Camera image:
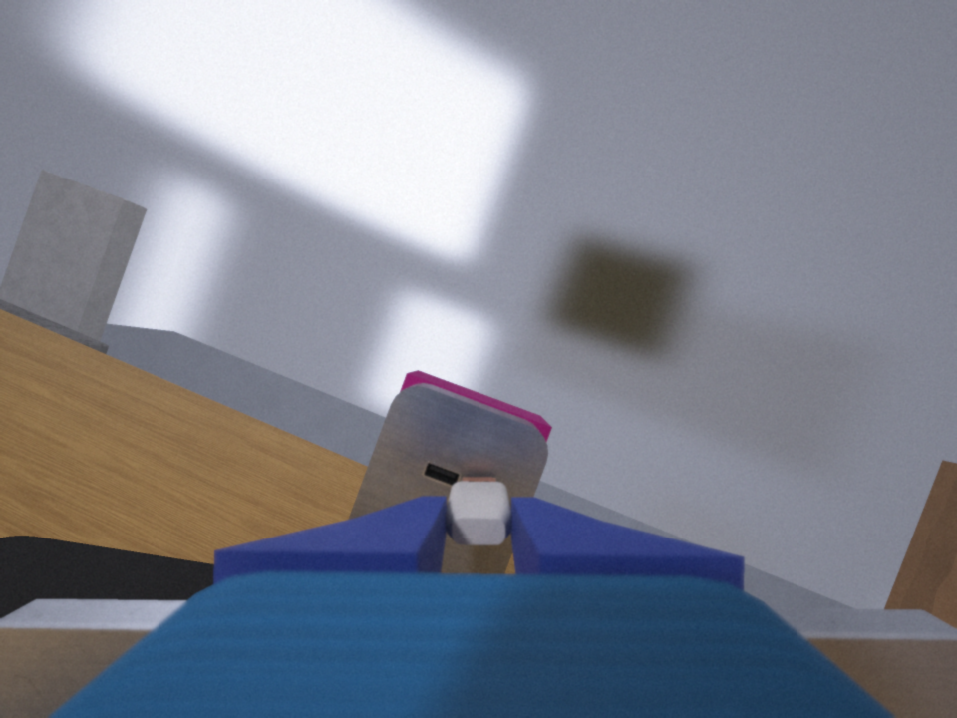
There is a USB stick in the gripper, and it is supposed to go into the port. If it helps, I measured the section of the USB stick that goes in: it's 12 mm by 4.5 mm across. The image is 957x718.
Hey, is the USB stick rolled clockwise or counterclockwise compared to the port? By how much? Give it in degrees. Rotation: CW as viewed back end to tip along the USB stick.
counterclockwise, 20°
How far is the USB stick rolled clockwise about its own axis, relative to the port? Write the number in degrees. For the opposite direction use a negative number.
-20
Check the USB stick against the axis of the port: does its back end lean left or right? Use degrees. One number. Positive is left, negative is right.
0
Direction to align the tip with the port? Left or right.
left
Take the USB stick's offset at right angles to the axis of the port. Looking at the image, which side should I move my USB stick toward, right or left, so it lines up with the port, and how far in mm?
Left, 14 mm
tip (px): [479, 483]
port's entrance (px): [441, 474]
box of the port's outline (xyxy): [423, 462, 459, 486]
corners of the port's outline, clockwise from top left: [428, 462], [459, 474], [454, 486], [423, 474]
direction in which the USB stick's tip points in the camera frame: [0.00, -0.01, 1.00]
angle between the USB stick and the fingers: 0°
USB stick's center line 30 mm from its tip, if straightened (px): [478, 518]
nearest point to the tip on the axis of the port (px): [440, 477]
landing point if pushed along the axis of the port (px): [479, 479]
